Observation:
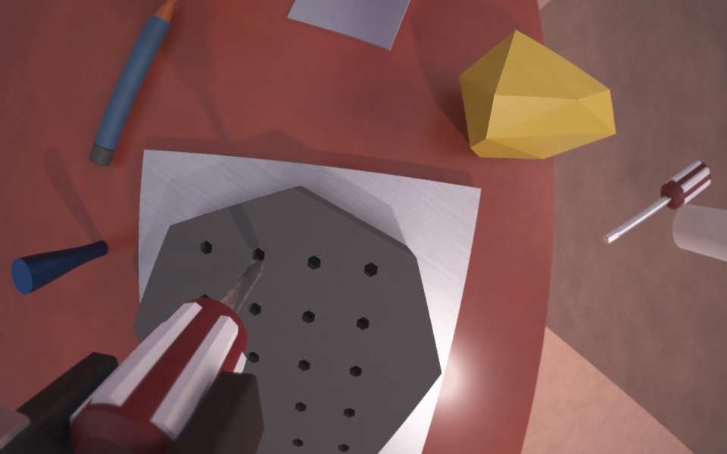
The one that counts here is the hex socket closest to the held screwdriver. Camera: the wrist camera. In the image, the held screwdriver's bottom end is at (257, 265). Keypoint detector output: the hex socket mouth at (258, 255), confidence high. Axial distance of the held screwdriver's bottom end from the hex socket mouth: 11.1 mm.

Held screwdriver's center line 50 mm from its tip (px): (232, 300)
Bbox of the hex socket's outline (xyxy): [251, 248, 264, 262]
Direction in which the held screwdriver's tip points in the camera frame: [-0.09, -0.15, 0.98]
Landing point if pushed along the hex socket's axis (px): (262, 260)
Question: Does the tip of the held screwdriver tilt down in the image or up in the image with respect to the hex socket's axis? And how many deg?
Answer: 0°
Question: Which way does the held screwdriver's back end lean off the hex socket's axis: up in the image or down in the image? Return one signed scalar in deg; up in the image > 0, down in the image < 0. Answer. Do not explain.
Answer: 0
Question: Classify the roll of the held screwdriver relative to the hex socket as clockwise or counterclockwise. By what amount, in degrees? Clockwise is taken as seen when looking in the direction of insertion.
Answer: Counterclockwise, 7°
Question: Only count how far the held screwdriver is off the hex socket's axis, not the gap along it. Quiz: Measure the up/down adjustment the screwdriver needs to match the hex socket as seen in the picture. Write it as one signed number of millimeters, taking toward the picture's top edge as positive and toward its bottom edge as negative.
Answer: +2.7 mm
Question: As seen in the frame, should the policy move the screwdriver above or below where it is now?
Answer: Above
